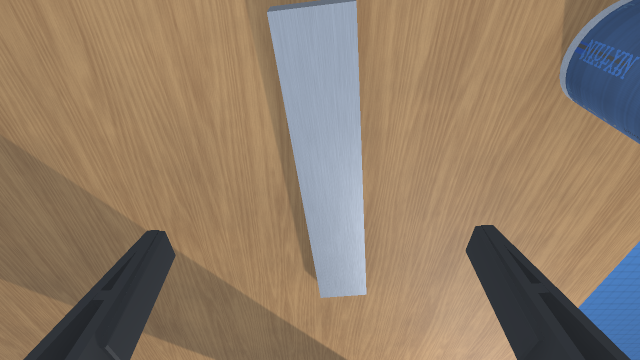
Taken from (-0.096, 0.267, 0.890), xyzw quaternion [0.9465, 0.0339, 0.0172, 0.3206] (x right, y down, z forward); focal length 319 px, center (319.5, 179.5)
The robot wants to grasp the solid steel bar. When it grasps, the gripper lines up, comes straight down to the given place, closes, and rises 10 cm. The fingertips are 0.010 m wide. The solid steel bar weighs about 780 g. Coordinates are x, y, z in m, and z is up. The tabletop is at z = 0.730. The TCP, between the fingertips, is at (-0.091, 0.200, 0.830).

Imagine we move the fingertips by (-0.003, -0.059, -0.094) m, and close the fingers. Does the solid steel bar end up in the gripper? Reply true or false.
true

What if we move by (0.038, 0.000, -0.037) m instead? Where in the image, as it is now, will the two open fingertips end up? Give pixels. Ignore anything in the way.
(311, 170) and (530, 167)

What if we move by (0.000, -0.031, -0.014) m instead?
(202, 268) and (424, 265)
